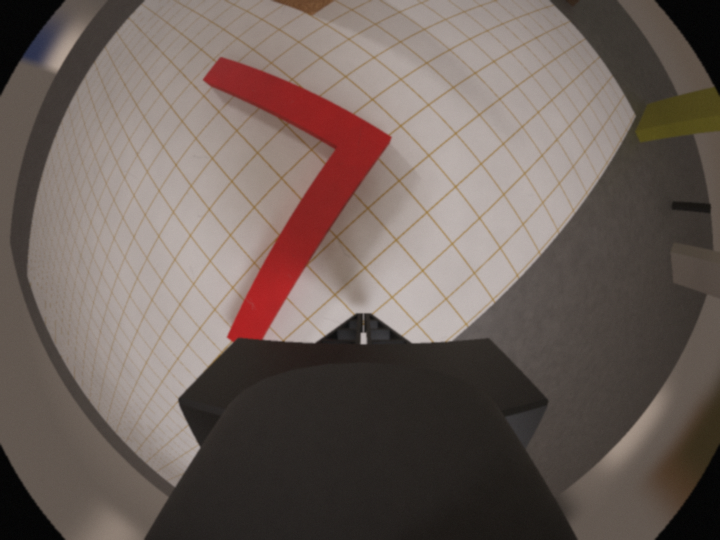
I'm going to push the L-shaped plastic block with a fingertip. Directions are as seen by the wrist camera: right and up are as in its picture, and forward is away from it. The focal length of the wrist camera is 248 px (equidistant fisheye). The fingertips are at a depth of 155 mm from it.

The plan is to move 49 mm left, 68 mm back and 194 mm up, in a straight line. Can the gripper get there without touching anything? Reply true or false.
true

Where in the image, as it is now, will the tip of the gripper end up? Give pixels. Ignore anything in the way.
[286, 6]
